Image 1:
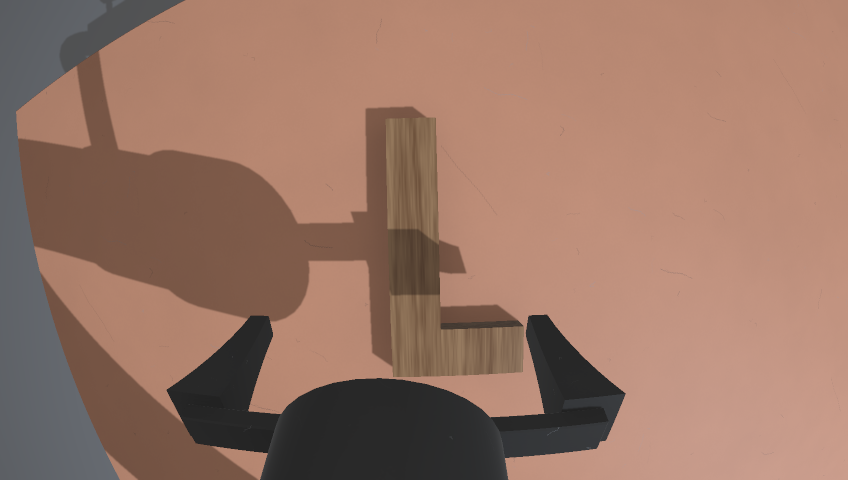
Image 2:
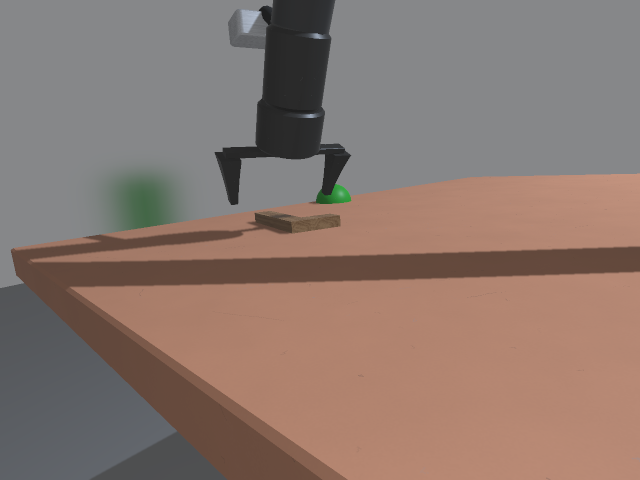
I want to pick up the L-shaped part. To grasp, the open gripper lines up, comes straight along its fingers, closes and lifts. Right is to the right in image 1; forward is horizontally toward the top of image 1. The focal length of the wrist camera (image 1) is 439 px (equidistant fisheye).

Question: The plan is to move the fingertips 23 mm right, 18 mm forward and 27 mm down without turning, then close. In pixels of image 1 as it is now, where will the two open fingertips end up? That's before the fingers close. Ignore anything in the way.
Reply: [343, 270] and [566, 268]

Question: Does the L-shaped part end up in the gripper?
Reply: Yes.
